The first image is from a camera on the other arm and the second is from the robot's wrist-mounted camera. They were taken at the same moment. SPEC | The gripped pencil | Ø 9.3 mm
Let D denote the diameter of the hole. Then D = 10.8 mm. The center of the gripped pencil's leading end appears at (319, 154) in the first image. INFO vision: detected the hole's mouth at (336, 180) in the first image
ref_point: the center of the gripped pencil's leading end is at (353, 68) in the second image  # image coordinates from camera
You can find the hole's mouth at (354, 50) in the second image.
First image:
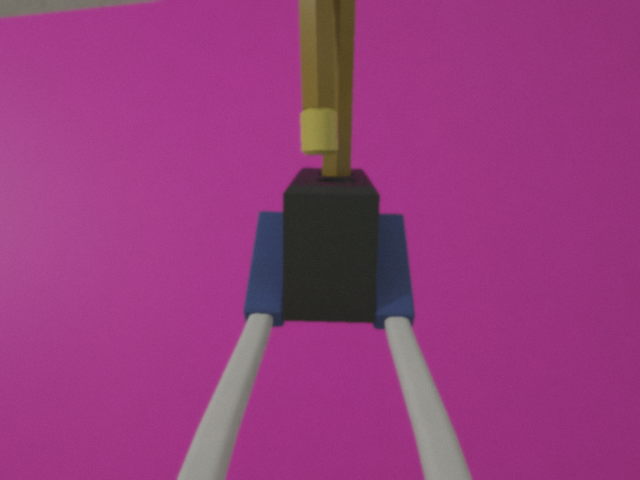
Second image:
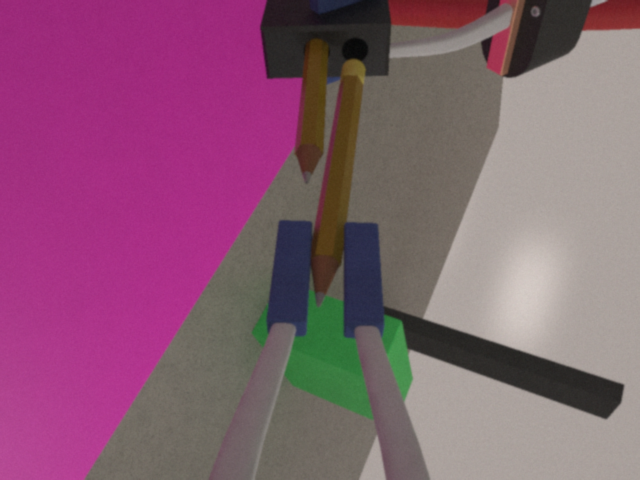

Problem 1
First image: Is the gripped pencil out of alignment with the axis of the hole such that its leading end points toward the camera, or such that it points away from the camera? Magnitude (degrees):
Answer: toward, 5°
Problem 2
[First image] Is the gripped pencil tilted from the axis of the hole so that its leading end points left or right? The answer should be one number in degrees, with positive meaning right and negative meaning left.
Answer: +3
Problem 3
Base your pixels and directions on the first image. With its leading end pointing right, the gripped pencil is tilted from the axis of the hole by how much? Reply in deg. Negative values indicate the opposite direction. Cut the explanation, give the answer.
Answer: +3
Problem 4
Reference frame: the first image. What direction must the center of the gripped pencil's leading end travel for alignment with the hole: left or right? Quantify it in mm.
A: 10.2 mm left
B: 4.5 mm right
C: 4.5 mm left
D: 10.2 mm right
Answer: B
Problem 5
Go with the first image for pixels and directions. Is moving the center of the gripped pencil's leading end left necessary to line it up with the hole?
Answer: no
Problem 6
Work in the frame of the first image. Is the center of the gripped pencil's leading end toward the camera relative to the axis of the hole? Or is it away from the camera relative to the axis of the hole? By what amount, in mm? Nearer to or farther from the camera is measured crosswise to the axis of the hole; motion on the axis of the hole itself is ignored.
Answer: away, 0.6 mm
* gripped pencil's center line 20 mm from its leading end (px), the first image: (317, 74)
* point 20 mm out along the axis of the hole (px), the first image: (338, 100)
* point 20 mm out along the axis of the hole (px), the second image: (355, 75)
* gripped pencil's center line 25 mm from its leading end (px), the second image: (348, 105)
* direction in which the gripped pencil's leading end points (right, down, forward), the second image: [0.12, -0.76, 0.64]
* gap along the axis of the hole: 6.4 mm
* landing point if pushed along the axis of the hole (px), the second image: (353, 60)
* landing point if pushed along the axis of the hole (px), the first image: (319, 179)
